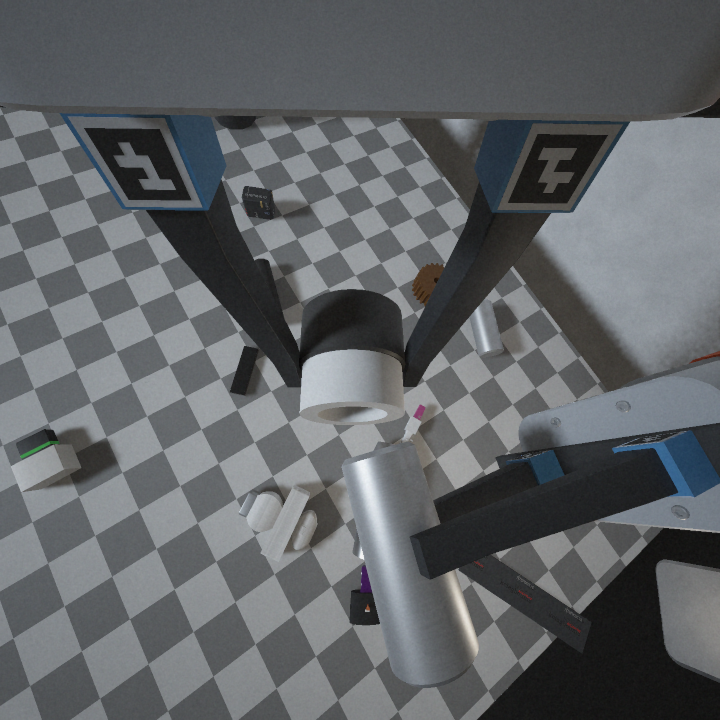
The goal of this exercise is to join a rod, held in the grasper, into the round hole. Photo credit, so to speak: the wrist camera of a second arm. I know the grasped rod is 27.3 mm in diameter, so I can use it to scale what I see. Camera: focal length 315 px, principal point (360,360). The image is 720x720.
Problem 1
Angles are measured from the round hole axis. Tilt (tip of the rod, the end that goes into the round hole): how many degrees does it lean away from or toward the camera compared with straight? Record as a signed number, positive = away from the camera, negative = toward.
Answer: -5°
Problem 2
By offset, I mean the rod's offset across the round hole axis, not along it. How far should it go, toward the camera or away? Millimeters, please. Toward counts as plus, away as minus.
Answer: -6 mm
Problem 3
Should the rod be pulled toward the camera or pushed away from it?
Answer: pushed
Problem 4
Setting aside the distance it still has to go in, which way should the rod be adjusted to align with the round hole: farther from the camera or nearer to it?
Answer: Farther
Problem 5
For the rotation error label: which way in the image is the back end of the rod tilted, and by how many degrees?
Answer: Right, 15°
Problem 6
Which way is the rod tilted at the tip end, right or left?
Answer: Left
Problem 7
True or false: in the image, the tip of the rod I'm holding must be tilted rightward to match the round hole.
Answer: True
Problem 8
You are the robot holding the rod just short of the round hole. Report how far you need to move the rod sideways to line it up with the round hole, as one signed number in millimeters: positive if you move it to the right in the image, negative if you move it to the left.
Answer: -9 mm
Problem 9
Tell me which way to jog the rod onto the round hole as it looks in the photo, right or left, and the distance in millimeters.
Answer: Left, 9 millimeters
